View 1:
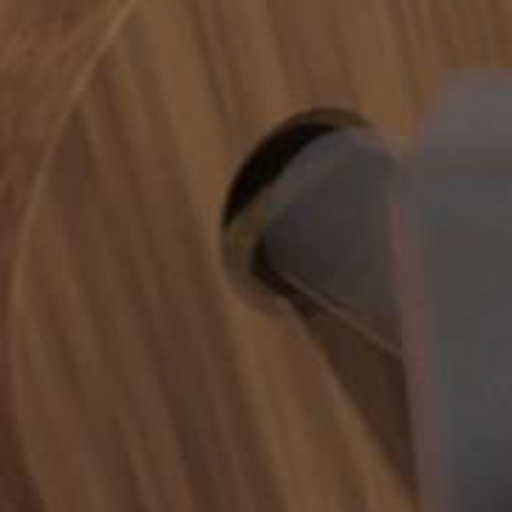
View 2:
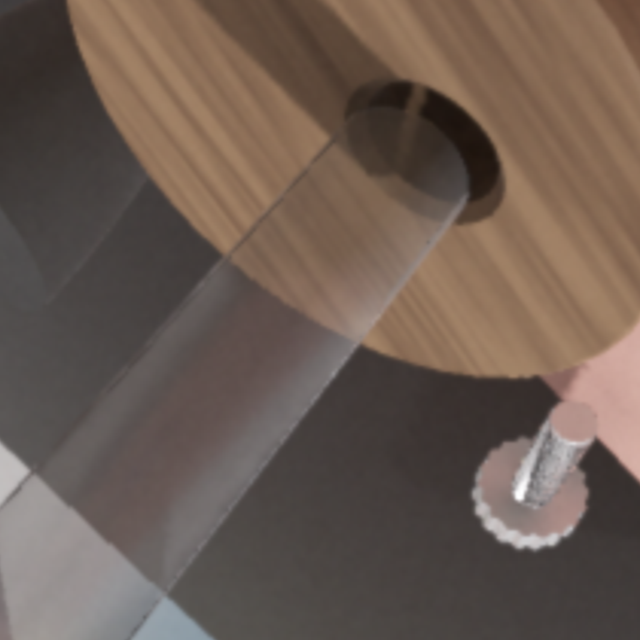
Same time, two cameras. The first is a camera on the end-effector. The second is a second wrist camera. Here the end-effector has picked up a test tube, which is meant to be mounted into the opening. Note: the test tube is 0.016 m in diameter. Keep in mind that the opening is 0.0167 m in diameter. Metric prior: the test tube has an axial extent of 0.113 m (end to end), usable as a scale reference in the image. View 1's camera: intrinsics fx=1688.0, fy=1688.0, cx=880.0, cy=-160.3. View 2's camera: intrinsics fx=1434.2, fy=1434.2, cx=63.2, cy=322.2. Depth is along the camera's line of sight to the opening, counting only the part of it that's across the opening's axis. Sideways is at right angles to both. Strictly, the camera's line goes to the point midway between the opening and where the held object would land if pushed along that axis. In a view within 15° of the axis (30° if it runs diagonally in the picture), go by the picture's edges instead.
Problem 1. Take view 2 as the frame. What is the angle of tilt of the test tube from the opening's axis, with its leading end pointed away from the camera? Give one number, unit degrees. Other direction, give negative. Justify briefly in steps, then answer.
If it were straight, the test tube would be seen about 54° from end-on
It's seen about 44° from end-on
Its back end leans 54 - 44 = 10° toward the camera, so its leading end points away from the camera
So: +10
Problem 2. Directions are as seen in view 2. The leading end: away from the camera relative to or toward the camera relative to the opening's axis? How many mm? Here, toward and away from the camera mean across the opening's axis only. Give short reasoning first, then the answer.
View 2: leading end at (404, 164), opening at (422, 153)
View 1: leading end at (337, 205), opening at (312, 212)
Let g be the gap along the axis, d the offset away from view 2's camera, and s the offset to the right in view 2
s ≈ -0.7 mm
In view 2 it looks 2.2 mm out along the axis: 0.8 g + 0.6 d = 2.2
In view 1 it looks -1.3 mm across the axis (down is positive): -0.91 d - 0.42 s = -1.3
Solving: g = 1.4 mm, d = 1.8 mm
So: 1.8 mm away
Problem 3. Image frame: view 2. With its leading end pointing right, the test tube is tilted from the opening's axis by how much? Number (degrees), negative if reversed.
-2
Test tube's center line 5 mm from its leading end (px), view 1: (364, 221)
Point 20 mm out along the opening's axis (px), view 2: (317, 270)
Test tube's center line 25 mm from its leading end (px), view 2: (291, 299)
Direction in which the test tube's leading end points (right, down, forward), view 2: [0.58, -0.61, 0.54]
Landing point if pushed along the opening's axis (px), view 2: (410, 156)
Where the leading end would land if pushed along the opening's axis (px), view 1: (328, 202)
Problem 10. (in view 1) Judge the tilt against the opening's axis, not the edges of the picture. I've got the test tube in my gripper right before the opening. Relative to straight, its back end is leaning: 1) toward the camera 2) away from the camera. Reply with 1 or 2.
1
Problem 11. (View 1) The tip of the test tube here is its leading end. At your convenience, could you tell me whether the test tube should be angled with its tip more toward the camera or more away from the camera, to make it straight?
Toward
